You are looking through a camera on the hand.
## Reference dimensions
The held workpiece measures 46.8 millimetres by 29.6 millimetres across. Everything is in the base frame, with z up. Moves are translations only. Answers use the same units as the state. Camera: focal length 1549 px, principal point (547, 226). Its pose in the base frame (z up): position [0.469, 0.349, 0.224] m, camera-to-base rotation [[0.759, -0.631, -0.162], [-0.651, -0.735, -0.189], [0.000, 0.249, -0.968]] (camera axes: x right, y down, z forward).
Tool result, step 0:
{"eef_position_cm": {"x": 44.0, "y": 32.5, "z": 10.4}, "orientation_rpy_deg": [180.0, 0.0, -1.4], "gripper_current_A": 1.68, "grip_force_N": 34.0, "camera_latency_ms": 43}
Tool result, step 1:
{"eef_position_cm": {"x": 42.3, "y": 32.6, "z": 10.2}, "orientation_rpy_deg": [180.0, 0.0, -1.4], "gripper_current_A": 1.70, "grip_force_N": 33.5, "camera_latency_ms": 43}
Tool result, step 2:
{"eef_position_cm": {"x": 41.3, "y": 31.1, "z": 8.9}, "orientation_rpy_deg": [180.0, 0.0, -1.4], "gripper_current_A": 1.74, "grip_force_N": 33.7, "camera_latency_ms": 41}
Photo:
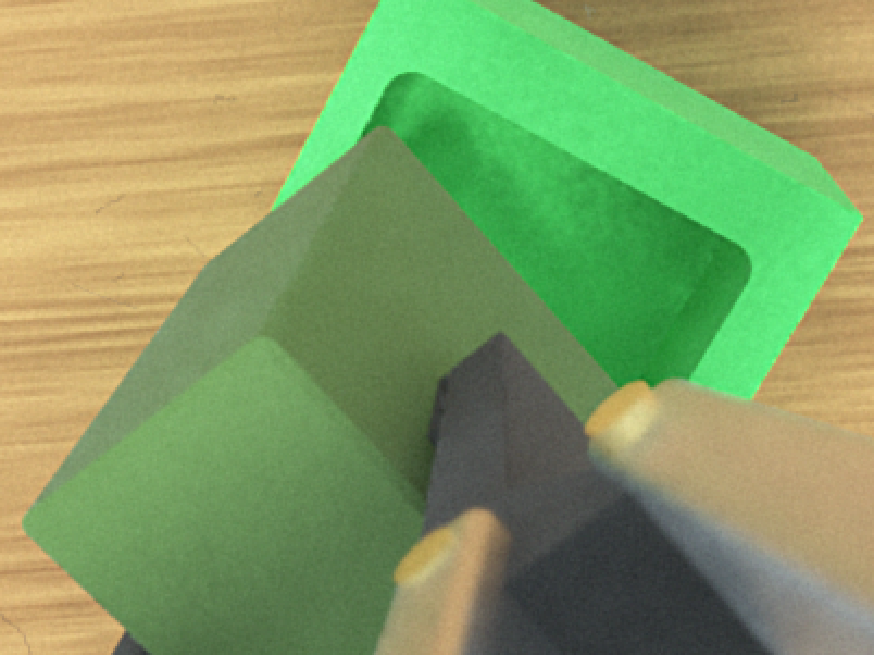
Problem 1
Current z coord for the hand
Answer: 8.9 cm
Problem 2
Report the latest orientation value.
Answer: [180.0, 0.0, -1.4]
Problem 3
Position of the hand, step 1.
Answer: {"x": 42.3, "y": 32.6, "z": 10.2}
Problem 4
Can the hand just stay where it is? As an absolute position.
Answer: {"x": 41.3, "y": 31.1, "z": 8.9}
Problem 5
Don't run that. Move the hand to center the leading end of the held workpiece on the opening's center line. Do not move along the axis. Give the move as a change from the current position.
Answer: {"x": 1.1, "y": -0.4, "z": 0.0}
